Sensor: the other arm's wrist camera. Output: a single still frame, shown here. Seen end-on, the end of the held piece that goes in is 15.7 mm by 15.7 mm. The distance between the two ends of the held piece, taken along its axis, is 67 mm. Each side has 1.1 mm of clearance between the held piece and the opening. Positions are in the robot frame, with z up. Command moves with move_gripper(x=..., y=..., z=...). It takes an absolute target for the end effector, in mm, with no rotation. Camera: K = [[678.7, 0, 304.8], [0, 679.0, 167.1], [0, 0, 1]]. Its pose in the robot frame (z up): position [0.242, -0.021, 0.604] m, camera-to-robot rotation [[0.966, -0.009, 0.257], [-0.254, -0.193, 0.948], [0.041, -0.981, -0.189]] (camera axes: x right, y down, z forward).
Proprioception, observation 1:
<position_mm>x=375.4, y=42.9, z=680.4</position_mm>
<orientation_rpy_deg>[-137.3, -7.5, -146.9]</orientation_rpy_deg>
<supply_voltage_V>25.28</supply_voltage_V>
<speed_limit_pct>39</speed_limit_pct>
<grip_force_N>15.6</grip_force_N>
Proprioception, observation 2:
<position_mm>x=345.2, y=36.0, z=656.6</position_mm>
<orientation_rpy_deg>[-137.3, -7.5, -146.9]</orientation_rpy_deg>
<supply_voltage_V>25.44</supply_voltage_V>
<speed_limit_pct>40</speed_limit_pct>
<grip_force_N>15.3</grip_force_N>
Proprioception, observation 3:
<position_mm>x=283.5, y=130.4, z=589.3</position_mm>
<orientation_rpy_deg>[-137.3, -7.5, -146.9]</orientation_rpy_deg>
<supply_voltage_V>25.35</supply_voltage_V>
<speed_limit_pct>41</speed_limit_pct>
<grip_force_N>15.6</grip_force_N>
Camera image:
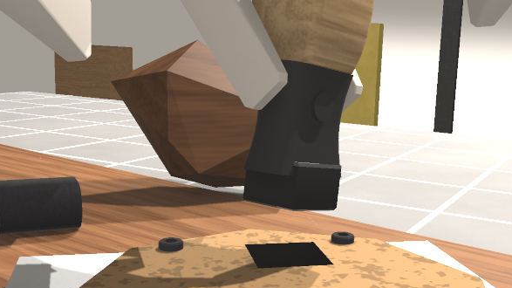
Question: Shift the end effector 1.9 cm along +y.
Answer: move_gripper(x=283.5, y=149.4, z=589.3)

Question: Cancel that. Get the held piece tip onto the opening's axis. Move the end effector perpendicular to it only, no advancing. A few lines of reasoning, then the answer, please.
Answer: Now at x=283.5, y=130.4, z=589.3
Move by x=0.4, y=1.9, z=0.0
x: 283.5 + 0.4 = 283.9
y: 130.4 + 1.9 = 132.3
z: 589.3 + 0.0 = 589.3
Answer: move_gripper(x=283.9, y=132.3, z=589.3)

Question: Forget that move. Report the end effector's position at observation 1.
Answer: x=375.4, y=42.9, z=680.4
